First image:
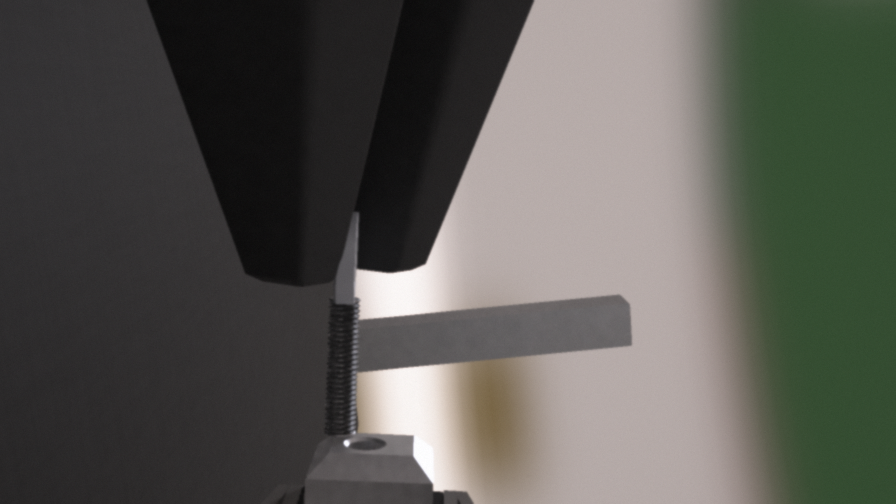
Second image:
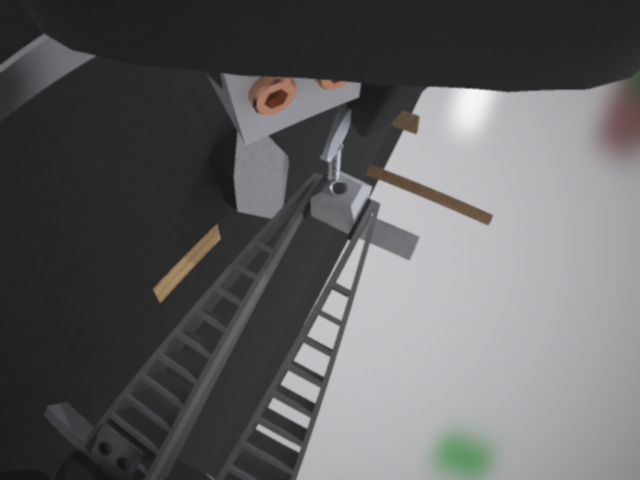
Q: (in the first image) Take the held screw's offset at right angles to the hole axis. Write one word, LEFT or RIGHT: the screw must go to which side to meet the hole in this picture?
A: RIGHT
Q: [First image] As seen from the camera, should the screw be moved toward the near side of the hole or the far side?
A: near
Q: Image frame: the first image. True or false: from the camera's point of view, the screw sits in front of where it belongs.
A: False
